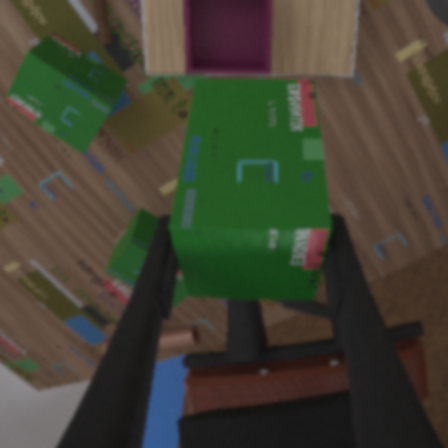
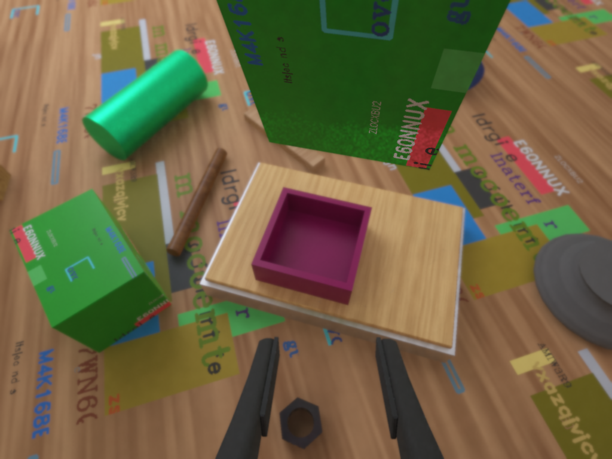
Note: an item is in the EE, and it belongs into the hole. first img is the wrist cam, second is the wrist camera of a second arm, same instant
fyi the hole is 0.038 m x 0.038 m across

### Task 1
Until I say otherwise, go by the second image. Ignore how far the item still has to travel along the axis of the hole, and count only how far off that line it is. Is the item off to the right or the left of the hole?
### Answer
It's off to the right.
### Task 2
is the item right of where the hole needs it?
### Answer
yes
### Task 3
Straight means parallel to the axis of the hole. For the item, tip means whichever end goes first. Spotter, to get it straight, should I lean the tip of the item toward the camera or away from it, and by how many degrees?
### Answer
Toward the camera, 15°
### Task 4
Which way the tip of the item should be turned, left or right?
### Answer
It should be turned to the left.
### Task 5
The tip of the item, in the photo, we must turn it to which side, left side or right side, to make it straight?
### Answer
left
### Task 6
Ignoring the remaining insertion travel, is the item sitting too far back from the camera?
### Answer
No.
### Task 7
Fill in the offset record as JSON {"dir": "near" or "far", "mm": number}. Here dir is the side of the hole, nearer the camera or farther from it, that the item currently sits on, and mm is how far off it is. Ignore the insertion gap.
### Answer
{"dir": "near", "mm": 9}
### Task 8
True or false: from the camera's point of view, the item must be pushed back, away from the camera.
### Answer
True
